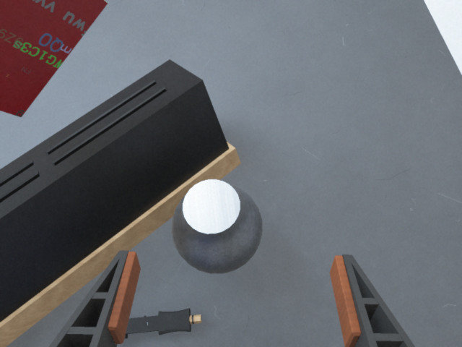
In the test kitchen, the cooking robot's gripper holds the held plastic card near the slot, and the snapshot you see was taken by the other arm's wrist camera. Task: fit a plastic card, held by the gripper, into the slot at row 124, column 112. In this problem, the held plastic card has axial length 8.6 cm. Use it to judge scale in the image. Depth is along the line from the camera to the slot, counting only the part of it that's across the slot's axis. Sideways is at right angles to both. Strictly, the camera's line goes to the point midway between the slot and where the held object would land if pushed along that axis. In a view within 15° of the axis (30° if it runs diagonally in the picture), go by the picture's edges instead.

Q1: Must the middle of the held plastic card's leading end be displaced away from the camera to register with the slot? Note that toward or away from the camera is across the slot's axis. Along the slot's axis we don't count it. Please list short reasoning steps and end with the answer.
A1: Leading end at (62, 62), slot at (112, 124)
Gap along the axis ≈ 30.6 mm
Pushed straight in, it lands at (105, 123)
Its miss has a component of 4.3 px away from the camera
Scale that way ≈ 1.31 px/mm
Offset = 4.3 / 1.31 = 3.3 mm
Final answer: No
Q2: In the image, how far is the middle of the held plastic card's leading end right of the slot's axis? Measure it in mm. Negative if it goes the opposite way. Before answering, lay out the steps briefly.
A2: Leading end at (62, 62), slot at (112, 124)
Gap along the axis ≈ 30.6 mm
Pushed straight in, it lands at (105, 123)
Its miss has a component of 5.1 px left
Scale that way ≈ 2.42 px/mm
Offset = 5.1 / 2.42 = 2.1 mm
Final answer: -2.1
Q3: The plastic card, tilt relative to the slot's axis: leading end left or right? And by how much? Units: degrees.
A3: 26° right
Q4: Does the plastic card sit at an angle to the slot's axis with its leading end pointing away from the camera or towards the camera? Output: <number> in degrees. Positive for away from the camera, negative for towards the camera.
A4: 15
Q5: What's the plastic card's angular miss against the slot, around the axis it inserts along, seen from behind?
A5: 9 degrees clockwise
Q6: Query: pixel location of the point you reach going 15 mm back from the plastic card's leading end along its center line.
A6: (23, 42)
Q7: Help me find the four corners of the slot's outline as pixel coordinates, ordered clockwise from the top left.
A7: (52, 162), (164, 87), (167, 89), (54, 165)
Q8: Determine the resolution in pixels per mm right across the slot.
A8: 2.4
